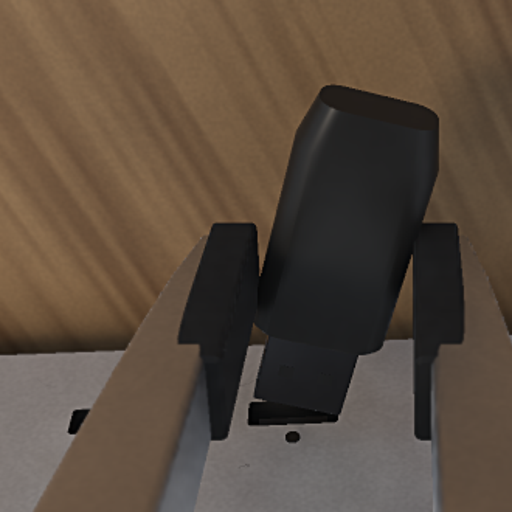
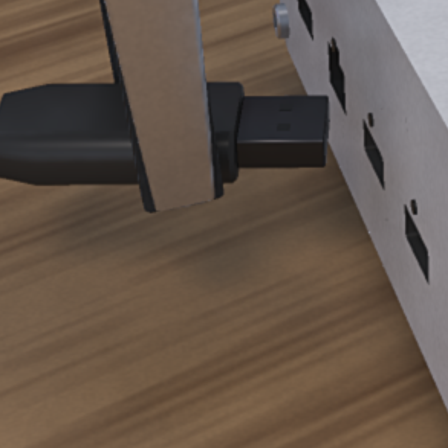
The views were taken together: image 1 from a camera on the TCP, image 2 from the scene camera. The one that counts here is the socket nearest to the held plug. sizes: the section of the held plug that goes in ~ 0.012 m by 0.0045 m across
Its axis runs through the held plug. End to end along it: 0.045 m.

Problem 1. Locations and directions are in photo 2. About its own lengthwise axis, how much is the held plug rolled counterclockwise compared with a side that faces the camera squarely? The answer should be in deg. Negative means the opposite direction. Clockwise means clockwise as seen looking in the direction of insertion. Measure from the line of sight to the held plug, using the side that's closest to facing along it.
-32
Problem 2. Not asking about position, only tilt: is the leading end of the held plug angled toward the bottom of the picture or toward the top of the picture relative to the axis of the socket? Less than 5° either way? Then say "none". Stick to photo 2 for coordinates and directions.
down
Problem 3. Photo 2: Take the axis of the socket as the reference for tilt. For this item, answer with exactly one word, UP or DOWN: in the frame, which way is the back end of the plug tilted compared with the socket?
UP
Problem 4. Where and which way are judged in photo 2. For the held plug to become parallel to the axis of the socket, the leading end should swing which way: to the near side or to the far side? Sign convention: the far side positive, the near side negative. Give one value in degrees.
13
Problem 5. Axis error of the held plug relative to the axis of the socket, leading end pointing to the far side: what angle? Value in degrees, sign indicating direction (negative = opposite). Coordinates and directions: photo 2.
-13
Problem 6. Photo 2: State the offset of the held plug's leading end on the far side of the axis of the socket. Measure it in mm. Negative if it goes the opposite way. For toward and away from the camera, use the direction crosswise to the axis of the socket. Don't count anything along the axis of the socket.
-1
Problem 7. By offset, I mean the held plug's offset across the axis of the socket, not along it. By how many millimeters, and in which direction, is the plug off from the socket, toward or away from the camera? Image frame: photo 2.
1 mm toward the camera
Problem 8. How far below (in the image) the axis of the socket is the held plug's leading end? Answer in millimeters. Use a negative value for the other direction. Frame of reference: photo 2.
-4
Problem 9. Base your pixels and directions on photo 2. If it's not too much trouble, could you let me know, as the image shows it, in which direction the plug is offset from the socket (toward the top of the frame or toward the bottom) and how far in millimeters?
Toward the top of the frame, 4 mm
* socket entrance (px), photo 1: [293, 412]
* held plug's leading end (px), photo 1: [297, 397]
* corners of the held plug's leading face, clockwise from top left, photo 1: [256, 377], [341, 395], [340, 417], [252, 399]
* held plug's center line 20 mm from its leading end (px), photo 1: [331, 278]
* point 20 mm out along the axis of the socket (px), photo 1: [286, 296]
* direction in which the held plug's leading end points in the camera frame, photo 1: [-0.26, 0.84, 0.47]
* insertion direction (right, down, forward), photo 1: [-0.01, 0.87, 0.50]
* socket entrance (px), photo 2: [373, 154]
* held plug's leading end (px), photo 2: [327, 130]
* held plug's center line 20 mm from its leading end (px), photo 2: [181, 132]
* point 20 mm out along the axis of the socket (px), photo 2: [229, 174]
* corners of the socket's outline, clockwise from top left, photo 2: [363, 117], [383, 158], [384, 192], [364, 149]
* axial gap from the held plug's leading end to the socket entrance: 6 mm
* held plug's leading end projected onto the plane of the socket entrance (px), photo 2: [371, 124]
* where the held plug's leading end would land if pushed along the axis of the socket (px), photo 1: [299, 431]
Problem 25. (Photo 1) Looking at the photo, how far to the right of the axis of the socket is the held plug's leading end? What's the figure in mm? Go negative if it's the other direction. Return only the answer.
1
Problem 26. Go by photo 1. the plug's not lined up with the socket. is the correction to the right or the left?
to the left
